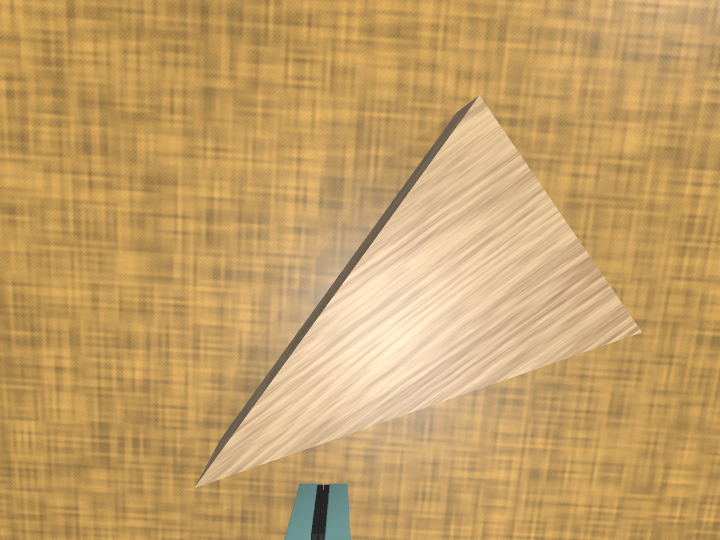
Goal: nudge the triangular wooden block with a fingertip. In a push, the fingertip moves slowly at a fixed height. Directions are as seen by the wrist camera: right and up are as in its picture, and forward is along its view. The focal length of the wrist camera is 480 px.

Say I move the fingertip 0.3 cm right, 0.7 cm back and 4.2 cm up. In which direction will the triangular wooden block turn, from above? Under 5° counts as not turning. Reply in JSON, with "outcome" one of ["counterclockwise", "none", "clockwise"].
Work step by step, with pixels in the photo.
The push goes from [323, 501] to [331, 372].
In the photo, it goes mostly up.
The center of mass is at [425, 302].
The push's line passes left of the center of mass.
Pushing up, left of the center of mass, turns it clockwise.
Answer: {"outcome": "clockwise"}
